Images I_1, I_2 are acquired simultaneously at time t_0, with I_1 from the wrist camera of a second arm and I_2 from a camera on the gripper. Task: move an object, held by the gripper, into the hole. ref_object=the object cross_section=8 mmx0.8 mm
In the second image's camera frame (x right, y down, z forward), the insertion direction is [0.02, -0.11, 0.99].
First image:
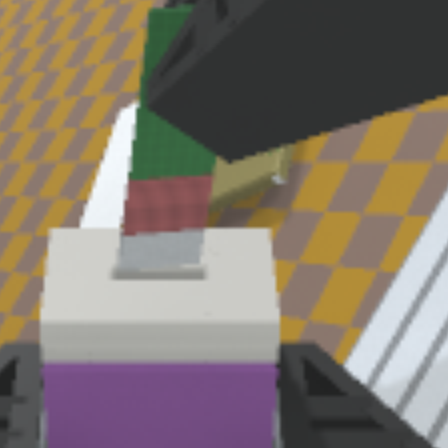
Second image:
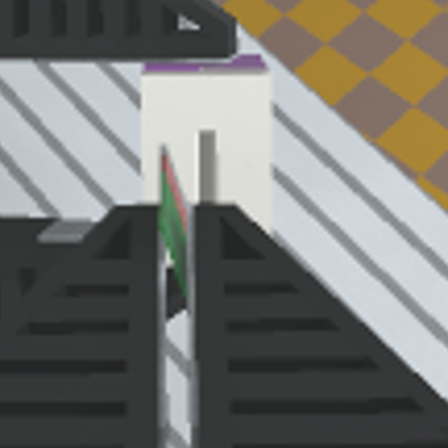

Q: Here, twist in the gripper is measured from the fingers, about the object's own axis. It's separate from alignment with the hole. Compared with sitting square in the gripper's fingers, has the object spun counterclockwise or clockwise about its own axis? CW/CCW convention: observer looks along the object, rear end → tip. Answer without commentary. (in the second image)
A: Counterclockwise
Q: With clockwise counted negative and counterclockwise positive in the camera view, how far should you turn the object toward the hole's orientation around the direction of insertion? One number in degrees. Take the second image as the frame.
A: -17.6°
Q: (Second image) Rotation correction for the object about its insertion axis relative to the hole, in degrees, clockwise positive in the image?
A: +17.6
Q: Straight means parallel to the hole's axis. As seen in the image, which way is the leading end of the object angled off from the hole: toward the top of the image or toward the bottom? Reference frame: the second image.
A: top
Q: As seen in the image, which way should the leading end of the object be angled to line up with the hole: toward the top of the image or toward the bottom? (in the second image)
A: bottom
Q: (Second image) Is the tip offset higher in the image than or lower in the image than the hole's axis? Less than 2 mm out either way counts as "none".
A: none
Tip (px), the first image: [158, 264]
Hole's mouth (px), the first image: [160, 272]
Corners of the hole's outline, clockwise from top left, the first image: [114, 267], [205, 267], [206, 278], [113, 278]
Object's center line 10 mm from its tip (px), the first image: [171, 175]
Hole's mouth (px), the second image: [206, 170]
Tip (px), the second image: [174, 175]
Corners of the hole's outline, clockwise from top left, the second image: [198, 132], [214, 132], [214, 208], [199, 208]
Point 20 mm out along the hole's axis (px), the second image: [209, 206]
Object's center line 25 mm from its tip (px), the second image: [173, 253]
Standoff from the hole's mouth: 3.8 mm
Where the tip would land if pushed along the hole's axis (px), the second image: [174, 169]
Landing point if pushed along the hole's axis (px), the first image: [158, 296]
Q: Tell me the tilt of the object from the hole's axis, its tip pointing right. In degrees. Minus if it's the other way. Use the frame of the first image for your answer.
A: -6.7
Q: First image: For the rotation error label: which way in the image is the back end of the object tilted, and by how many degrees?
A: Right, 6.7°
